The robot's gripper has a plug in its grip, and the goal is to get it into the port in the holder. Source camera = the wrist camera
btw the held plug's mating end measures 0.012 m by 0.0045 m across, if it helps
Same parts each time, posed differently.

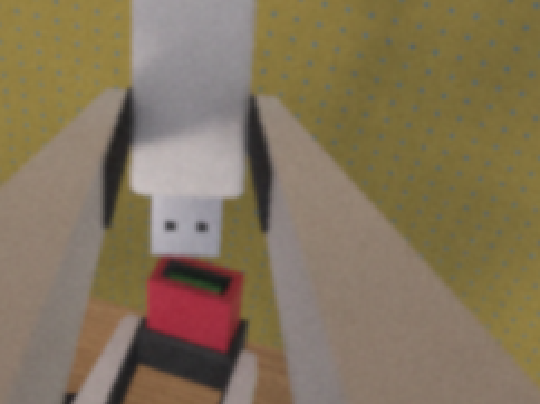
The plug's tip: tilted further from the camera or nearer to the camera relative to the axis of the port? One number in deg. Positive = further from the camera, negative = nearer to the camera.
-17
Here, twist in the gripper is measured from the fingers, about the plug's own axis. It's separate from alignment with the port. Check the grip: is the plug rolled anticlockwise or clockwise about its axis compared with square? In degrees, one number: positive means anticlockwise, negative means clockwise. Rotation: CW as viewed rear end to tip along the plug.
0
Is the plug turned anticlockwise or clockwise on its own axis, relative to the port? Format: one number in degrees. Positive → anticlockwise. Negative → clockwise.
+20
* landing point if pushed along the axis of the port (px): (184, 272)
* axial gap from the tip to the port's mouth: 5.6 mm

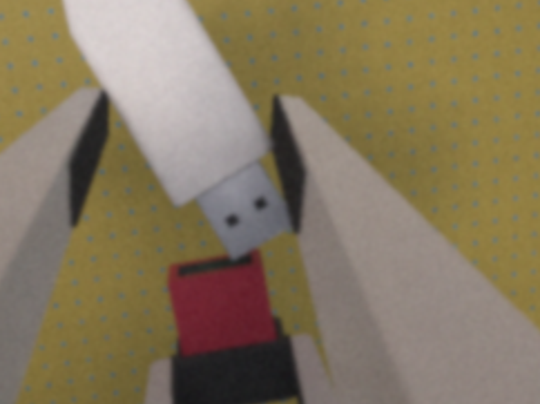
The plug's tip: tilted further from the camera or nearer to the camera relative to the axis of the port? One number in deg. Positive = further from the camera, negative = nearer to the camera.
-14
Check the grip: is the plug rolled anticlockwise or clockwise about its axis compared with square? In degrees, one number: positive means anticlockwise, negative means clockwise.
-7
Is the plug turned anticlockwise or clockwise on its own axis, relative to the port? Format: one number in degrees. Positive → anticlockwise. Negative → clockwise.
0
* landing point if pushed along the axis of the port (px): (267, 255)
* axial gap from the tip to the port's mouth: 2.6 mm
